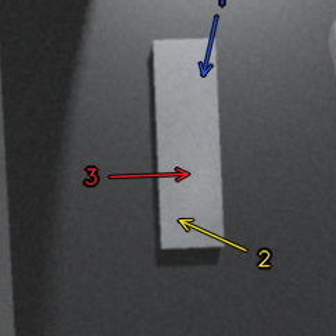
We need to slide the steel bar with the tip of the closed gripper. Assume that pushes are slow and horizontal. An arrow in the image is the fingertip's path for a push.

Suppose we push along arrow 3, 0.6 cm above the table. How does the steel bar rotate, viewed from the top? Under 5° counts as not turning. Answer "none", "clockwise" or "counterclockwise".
counterclockwise
